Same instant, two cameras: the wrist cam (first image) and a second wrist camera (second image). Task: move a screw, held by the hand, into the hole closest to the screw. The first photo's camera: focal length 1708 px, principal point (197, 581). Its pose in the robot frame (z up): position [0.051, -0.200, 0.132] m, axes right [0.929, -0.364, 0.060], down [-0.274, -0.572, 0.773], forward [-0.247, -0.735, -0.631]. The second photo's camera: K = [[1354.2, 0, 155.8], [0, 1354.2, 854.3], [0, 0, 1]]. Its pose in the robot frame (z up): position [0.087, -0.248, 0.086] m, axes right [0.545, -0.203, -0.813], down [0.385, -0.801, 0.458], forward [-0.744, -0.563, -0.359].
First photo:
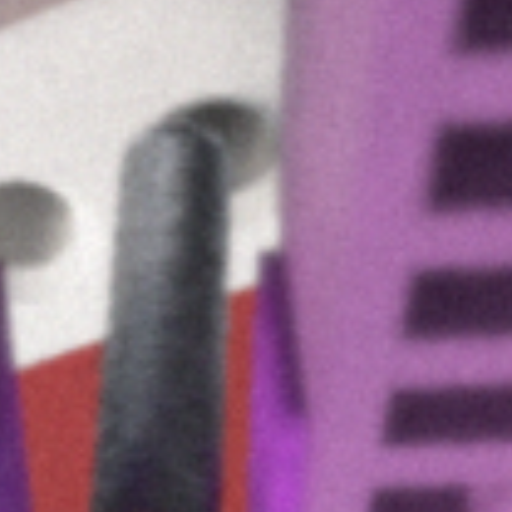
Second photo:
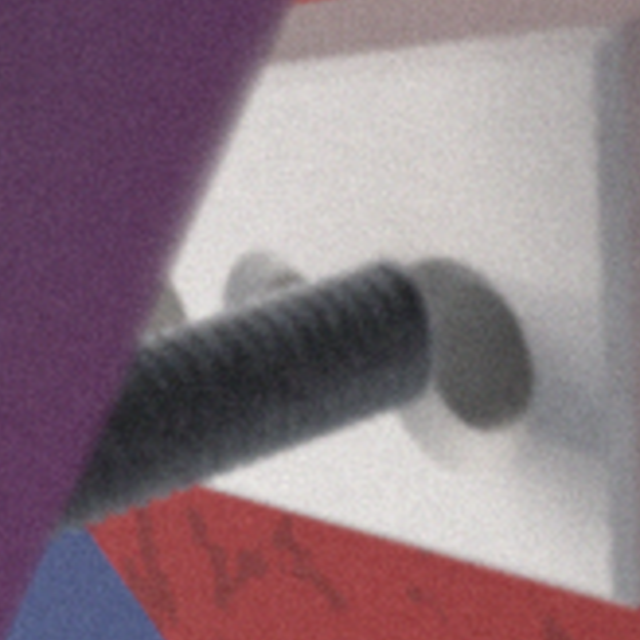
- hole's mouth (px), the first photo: (221, 166)
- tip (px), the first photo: (176, 164)
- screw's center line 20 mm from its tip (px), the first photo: (164, 369)
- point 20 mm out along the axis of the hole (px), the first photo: (242, 363)
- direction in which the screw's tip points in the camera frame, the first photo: [0.03, -0.79, 0.62]
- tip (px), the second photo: (399, 330)
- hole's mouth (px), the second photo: (453, 371)
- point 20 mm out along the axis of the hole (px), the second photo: (156, 504)
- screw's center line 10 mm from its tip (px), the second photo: (244, 385)
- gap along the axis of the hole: 1.4 mm
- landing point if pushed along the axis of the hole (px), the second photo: (418, 321)
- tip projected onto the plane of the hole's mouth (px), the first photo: (175, 151)
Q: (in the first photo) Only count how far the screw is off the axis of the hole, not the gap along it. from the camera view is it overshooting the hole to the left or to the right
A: to the left
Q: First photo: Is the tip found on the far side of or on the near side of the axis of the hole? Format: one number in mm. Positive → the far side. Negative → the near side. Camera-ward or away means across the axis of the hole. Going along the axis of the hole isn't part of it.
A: -1.6
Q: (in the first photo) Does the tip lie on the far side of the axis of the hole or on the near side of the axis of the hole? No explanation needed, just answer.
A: near side
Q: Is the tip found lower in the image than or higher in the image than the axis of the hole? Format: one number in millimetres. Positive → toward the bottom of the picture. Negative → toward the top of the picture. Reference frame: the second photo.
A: -3.1
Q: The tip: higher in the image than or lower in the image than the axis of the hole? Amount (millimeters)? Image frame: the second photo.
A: 3.1 mm higher
